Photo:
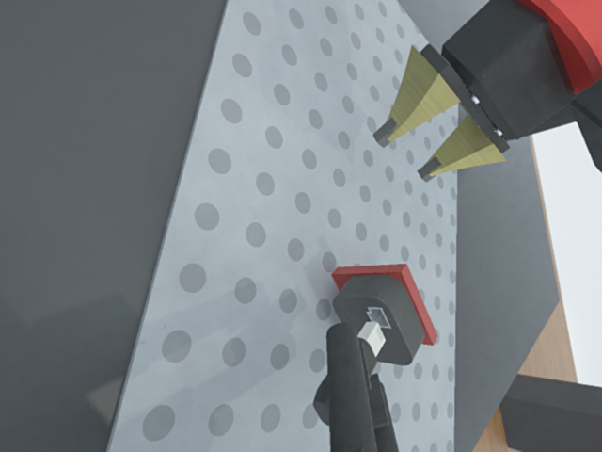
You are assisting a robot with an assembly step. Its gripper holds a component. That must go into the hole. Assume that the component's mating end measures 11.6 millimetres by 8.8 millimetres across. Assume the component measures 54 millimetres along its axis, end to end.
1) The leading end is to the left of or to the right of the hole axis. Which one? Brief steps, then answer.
Leading end at (376, 330), hole at (379, 317)
Gap along the axis ≈ 10.1 mm
Pushed straight in, it lands at (384, 317)
Its miss has a component of 4.4 px to the right
Scale that way ≈ 1.93 px/mm
Offset = 4.4 / 1.93 = 2.3 mm
So: Right
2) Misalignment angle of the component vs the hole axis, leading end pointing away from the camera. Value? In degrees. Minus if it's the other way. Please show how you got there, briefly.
If it were straight, the component would be seen about 54° from end-on
It's seen about 50° from end-on
Its rear end leans 54 - 50 = 4° nearer to the camera, so its leading end points further from the camera
So: 4
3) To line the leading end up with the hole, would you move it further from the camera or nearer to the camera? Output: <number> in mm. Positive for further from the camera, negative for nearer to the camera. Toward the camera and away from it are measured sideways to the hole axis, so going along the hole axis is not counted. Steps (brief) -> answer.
Leading end at (376, 330), hole at (379, 317)
Gap along the axis ≈ 10.1 mm
Pushed straight in, it lands at (384, 317)
Its miss has a component of 2.5 px nearer to the camera
Scale that way ≈ 1.12 px/mm
Offset = 2.5 / 1.12 = 2.2 mm
So: 2.2
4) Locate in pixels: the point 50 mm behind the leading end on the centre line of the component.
(329, 407)
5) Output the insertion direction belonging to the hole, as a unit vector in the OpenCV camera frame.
[0.58, -0.51, 0.64]
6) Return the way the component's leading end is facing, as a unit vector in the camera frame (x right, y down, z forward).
[0.56, -0.46, 0.69]
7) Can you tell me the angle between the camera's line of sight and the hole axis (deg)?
53°
